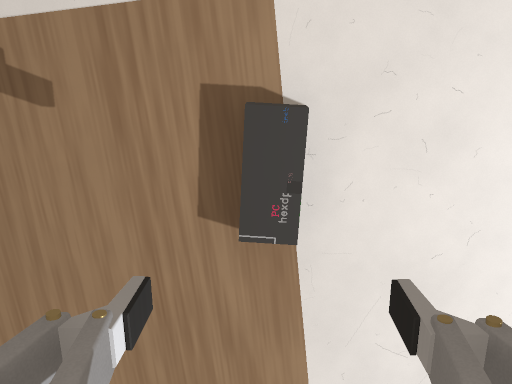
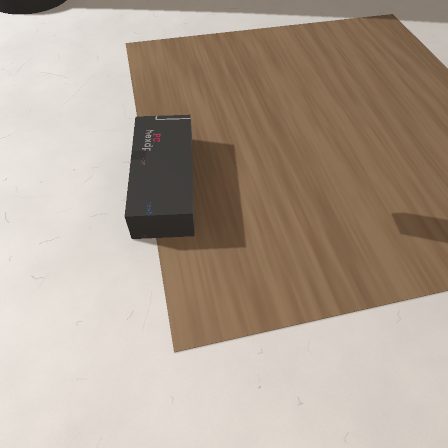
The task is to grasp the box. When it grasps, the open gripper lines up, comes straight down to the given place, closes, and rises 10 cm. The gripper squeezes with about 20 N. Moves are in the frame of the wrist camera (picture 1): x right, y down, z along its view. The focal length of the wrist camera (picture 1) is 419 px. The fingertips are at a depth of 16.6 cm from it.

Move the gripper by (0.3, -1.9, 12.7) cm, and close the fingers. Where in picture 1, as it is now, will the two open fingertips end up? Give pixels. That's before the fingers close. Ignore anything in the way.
(201, 222) and (335, 223)

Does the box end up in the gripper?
Yes

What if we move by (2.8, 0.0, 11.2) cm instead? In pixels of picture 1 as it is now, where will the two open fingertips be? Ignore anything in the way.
(236, 252) and (378, 253)

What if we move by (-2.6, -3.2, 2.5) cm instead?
(109, 210) and (315, 211)

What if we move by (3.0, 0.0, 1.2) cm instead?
(228, 286) and (452, 288)

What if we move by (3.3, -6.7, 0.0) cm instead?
(233, 123) and (472, 123)

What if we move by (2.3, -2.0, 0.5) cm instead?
(211, 242) and (443, 244)

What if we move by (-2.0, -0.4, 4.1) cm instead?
(131, 264) and (321, 266)

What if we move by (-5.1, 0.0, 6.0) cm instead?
(86, 266) and (258, 267)

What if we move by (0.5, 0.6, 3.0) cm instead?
(178, 289) and (380, 292)
